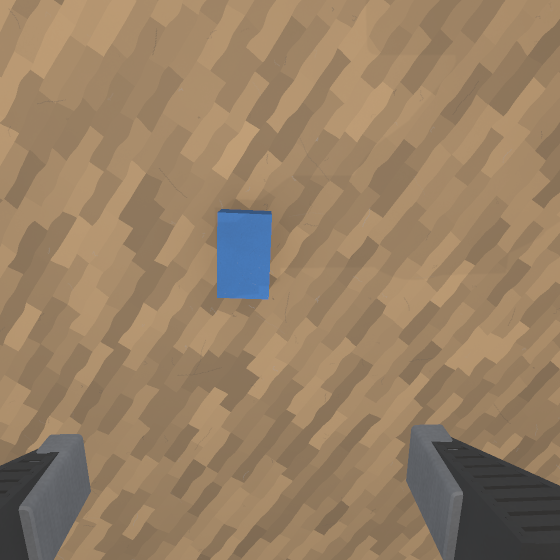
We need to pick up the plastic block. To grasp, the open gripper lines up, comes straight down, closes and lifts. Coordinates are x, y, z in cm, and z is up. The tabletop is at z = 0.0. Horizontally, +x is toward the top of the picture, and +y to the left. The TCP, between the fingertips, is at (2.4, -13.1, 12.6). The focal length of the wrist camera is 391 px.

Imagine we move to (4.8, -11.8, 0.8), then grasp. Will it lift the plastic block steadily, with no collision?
Yes.

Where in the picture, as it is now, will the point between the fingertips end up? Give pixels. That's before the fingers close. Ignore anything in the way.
(231, 271)

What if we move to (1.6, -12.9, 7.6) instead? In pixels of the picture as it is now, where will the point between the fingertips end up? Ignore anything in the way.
(249, 389)

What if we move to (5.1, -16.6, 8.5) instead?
(346, 313)
